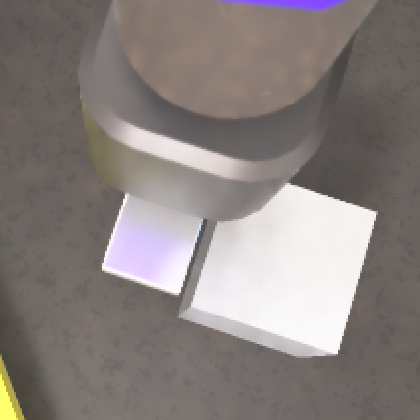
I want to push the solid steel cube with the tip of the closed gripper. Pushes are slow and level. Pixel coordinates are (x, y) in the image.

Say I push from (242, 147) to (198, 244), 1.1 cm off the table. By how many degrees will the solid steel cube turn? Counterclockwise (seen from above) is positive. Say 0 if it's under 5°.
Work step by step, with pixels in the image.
In the image, it goes mostly down.
The center of mass is at (268, 268). Projected to the push's height, it's at (261, 273).
The push's line passes left of the center of mass.
Pushing down, left of the center of mass, turns it counterclockwise.
Answer: 40
